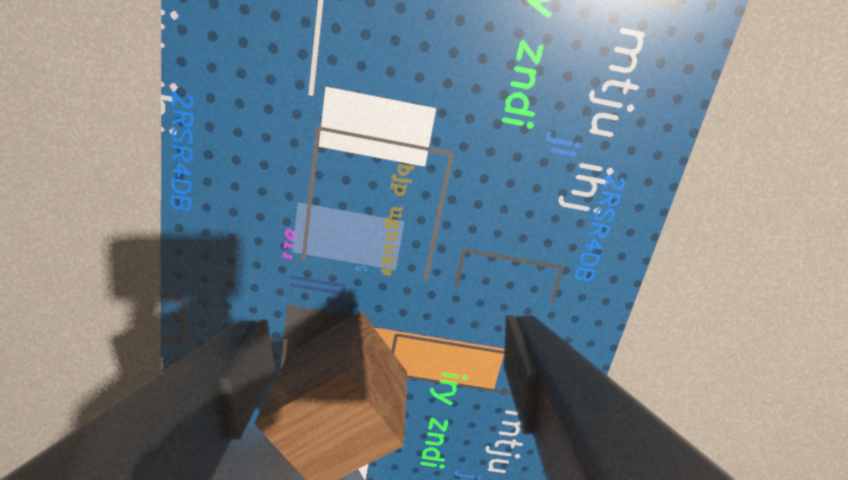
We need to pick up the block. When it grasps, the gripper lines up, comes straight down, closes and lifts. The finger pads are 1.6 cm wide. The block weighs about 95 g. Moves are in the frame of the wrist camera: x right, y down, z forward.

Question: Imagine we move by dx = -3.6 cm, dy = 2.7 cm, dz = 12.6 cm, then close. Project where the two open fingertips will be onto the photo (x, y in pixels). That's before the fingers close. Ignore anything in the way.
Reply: (283, 341) and (396, 339)

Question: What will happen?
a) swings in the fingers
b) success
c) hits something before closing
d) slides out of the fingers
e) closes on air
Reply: d

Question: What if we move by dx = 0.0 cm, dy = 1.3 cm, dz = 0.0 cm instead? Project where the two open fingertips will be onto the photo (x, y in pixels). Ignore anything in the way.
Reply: (272, 394) and (504, 390)

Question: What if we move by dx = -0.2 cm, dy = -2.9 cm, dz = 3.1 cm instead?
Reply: (296, 236) and (481, 233)

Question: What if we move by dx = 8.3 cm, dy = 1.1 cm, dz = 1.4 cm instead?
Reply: (571, 371) and (779, 367)

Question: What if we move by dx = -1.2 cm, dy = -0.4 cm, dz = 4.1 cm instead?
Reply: (276, 305) and (449, 302)
